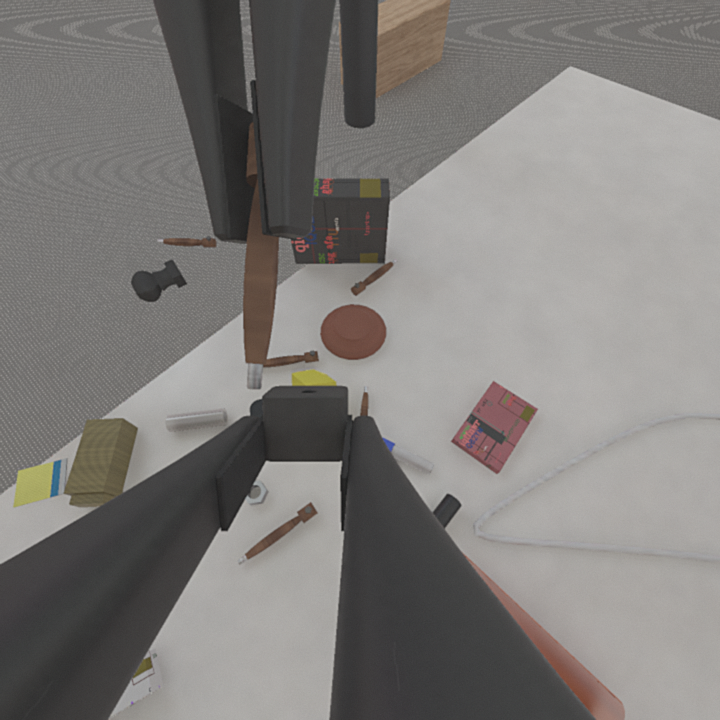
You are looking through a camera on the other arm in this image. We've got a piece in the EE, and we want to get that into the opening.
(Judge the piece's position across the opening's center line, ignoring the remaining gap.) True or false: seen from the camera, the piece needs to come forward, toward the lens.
True
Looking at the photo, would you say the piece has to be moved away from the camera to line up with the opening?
No
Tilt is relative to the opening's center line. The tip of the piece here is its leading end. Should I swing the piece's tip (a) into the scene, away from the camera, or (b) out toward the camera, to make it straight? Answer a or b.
a
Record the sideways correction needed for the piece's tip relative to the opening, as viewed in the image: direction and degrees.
Right, 6°
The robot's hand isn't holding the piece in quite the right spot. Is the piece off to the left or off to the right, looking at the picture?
It's off to the left.
